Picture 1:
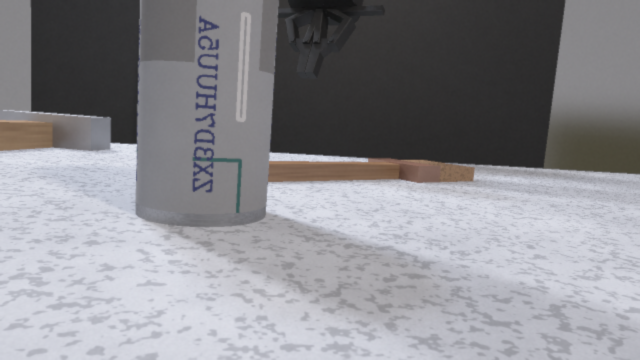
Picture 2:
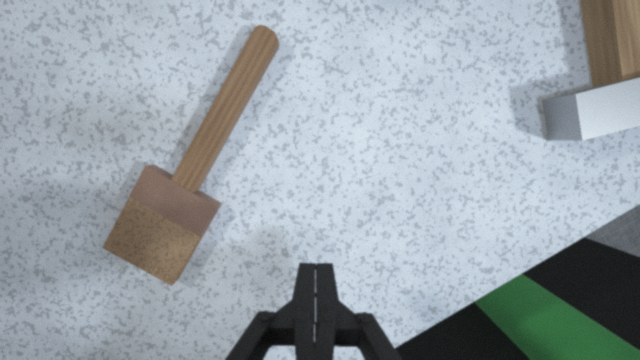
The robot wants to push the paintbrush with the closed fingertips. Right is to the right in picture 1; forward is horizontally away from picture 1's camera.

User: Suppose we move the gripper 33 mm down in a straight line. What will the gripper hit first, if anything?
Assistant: Nothing
